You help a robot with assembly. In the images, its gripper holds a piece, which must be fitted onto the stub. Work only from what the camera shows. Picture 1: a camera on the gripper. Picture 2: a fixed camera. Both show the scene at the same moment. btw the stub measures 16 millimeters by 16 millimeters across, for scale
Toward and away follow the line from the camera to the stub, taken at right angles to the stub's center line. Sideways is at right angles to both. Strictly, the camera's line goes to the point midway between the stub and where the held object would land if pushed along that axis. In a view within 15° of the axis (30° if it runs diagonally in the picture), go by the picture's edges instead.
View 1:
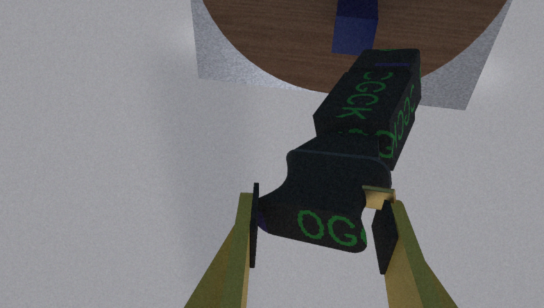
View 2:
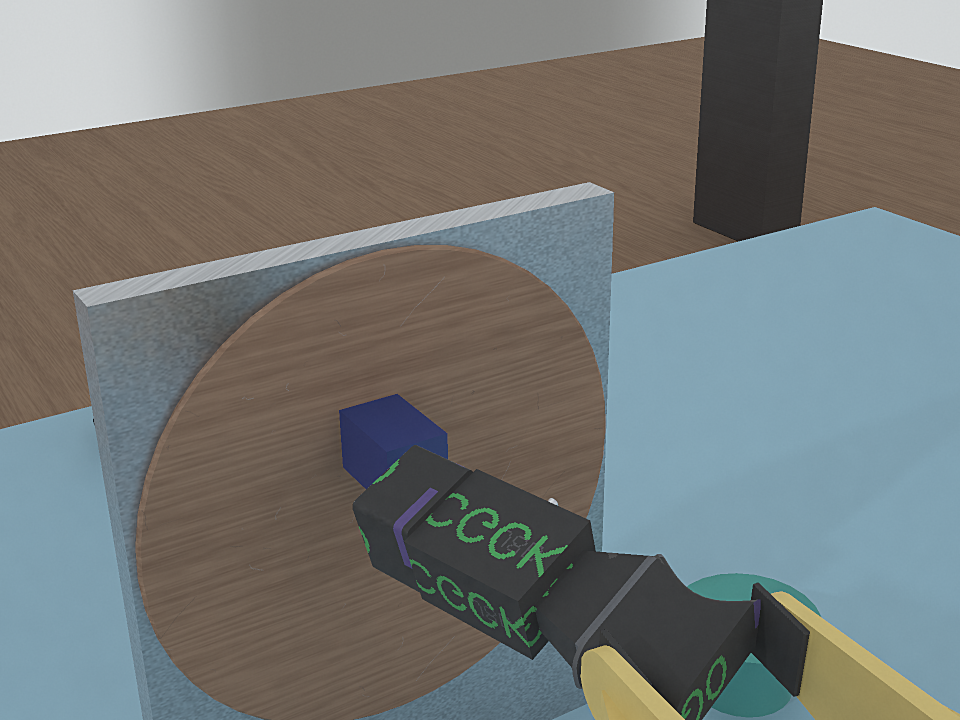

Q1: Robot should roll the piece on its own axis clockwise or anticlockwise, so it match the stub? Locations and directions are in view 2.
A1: clockwise
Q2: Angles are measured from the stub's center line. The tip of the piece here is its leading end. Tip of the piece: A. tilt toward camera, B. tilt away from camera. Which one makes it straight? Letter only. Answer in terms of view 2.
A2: B
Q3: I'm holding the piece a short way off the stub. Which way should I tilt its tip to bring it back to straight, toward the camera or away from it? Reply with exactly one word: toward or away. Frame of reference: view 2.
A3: away
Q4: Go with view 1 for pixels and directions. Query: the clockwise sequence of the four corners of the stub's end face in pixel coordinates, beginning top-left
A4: (336, 15), (378, 20), (370, 57), (331, 52)
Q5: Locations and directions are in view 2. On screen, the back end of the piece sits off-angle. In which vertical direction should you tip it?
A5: Down
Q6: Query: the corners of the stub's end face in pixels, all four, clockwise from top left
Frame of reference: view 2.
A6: (386, 451), (447, 433), (449, 492), (389, 512)
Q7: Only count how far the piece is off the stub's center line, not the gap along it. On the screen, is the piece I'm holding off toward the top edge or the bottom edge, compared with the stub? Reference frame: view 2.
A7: bottom
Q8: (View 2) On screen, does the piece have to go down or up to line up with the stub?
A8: Up
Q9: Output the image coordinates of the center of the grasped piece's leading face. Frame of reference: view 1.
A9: (391, 74)
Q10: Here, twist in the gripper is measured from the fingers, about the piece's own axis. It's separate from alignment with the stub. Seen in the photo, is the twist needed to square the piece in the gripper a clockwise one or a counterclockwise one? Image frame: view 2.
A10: It's a clockwise twist.
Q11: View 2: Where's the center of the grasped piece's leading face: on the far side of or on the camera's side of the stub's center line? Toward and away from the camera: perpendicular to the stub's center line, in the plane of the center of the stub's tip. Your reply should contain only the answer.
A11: Camera's side
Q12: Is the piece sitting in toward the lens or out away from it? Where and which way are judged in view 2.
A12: in
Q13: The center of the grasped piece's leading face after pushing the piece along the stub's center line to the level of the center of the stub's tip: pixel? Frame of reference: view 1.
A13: (390, 52)
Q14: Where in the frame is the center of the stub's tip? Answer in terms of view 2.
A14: (418, 472)
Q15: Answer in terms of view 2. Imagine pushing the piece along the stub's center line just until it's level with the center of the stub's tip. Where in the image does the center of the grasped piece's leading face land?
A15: (358, 472)
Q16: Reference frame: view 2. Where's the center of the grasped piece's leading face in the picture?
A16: (394, 506)
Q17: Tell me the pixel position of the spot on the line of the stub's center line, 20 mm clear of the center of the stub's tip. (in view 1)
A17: (352, 63)
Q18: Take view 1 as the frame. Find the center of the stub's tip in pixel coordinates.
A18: (353, 37)
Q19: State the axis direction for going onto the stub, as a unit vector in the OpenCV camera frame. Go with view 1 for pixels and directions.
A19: [0.16, -0.68, 0.72]
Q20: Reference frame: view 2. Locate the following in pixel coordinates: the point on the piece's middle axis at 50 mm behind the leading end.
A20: (582, 600)
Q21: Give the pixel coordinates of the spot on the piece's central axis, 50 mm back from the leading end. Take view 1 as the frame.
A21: (347, 152)
